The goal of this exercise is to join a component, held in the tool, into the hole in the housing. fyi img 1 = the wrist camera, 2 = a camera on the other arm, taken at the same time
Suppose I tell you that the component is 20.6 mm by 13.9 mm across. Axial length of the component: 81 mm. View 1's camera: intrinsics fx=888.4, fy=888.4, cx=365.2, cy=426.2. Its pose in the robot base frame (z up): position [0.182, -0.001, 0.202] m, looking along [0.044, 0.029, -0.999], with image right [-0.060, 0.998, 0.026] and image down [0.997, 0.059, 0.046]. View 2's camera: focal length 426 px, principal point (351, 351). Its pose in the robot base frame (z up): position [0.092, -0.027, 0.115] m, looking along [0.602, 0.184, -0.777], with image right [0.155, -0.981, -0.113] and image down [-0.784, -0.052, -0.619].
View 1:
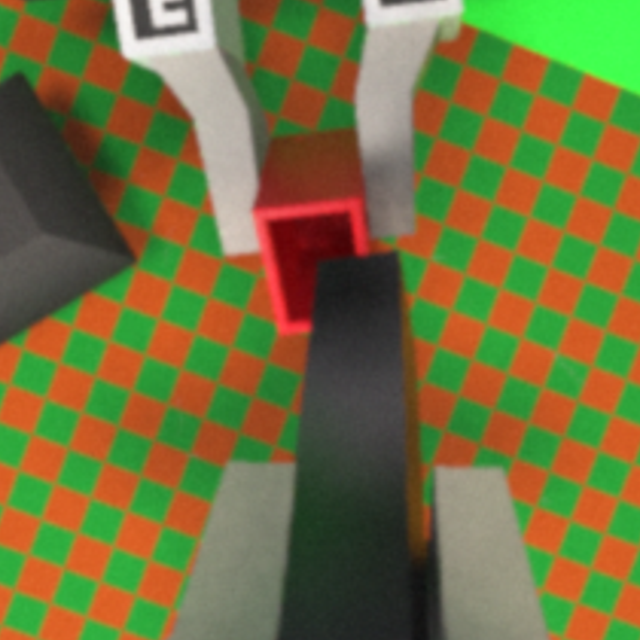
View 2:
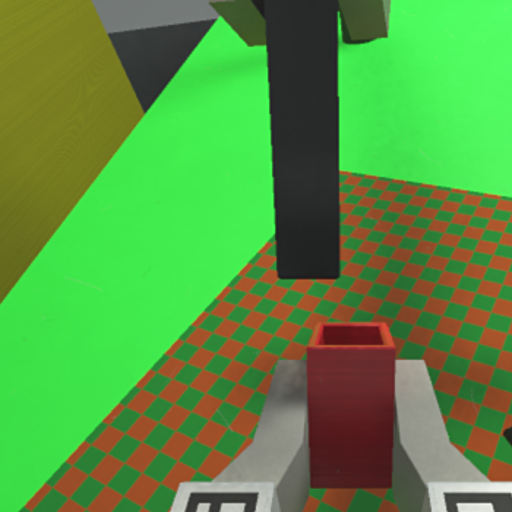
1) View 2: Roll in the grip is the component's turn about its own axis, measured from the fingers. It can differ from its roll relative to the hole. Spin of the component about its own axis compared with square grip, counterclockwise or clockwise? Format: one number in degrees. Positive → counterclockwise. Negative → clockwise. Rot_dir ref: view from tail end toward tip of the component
11

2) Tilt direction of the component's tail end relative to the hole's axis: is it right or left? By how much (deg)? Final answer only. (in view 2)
0°

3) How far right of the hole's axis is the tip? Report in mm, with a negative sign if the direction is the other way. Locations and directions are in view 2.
-9.7
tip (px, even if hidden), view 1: (368, 305)
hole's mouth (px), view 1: (318, 270)
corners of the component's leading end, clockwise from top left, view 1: (322, 262), (396, 251), (411, 346), (343, 355)
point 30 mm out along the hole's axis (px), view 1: (307, 361)
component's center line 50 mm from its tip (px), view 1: (364, 505)
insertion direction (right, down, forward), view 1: [0.01, -0.63, 0.78]
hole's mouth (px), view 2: (351, 333)
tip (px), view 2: (311, 275)
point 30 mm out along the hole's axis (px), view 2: (351, 208)
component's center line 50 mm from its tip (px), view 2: (305, 36)
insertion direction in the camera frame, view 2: [0.00, 0.96, 0.27]
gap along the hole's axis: 14.6 mm
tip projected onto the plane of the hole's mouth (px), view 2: (312, 333)
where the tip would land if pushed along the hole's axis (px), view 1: (369, 265)

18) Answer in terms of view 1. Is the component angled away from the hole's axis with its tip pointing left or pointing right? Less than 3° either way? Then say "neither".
neither
